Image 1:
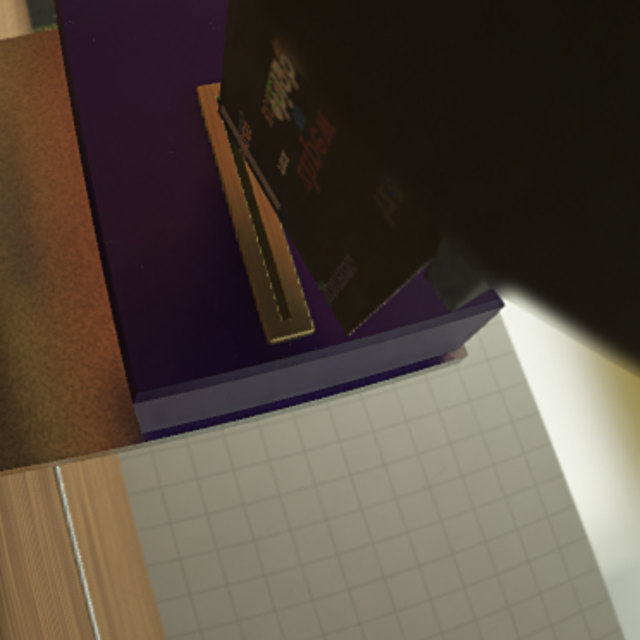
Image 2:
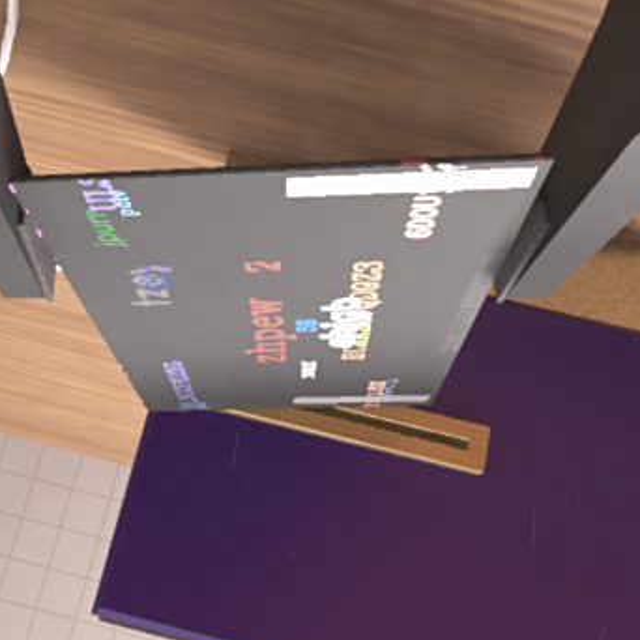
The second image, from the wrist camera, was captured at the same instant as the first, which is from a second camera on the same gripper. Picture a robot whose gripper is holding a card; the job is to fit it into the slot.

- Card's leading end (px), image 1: (281, 220)
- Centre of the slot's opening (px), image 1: (251, 200)
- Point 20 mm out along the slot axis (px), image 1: (259, 155)
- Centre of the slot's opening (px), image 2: (333, 411)
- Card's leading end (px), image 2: (287, 406)
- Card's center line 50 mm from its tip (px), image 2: (281, 306)
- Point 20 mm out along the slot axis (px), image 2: (348, 388)
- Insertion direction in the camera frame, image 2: [-0.01, 0.31, 0.95]
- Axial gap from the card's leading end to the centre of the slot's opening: 8.5 mm
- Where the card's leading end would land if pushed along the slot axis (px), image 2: (283, 415)
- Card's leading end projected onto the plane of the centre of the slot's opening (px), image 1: (277, 236)
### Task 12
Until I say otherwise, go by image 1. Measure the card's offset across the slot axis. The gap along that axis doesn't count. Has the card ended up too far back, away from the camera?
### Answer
No
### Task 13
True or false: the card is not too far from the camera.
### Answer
True
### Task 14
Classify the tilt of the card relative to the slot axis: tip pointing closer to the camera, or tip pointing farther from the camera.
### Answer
Farther
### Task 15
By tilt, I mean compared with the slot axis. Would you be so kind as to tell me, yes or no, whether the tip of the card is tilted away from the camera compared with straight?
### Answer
Yes
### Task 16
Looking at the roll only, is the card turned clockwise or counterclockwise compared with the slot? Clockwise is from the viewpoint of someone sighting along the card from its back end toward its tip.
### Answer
Counterclockwise
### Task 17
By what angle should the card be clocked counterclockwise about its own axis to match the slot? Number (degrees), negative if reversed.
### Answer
-14
